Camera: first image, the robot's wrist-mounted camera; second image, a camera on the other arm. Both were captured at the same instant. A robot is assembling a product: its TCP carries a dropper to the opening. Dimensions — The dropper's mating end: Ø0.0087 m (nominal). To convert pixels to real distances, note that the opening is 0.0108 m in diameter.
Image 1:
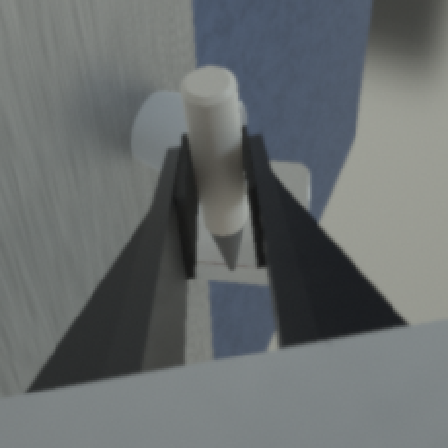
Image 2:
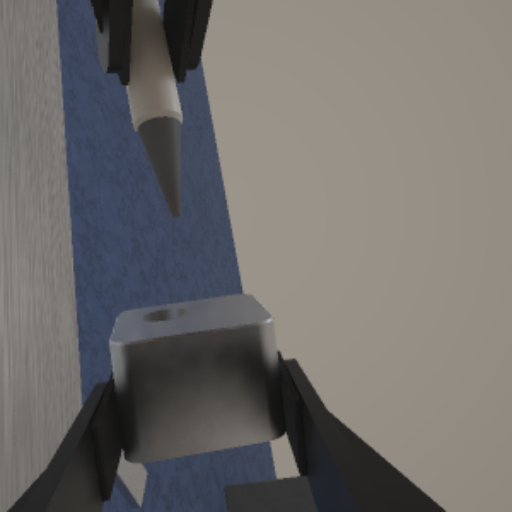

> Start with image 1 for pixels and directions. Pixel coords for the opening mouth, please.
[229, 194]
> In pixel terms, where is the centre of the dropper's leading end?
[232, 267]
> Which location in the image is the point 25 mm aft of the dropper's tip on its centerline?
[222, 197]
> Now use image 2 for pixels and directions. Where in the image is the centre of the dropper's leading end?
[176, 216]
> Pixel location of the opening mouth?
[164, 314]
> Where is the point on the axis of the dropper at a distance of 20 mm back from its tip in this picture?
[158, 121]
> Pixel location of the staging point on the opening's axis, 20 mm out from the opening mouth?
[154, 229]
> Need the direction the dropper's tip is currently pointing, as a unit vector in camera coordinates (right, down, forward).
[0.21, 0.94, -0.29]
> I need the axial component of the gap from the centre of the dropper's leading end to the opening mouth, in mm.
23.6 mm
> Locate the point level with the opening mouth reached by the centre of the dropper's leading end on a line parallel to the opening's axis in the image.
[191, 340]
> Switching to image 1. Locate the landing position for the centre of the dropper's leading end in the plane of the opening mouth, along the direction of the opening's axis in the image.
[237, 285]
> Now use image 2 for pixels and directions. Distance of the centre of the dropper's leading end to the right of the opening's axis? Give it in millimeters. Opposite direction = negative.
4.9
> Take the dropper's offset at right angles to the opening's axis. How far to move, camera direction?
22.8 mm away from the camera.
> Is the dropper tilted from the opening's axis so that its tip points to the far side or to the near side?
near side
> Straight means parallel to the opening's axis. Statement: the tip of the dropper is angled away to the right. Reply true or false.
true
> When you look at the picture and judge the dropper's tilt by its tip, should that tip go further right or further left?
The tip should go further left.
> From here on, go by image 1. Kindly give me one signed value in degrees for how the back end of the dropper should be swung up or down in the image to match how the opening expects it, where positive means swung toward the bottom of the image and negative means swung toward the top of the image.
+20°
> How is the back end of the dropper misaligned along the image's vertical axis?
Tilted up
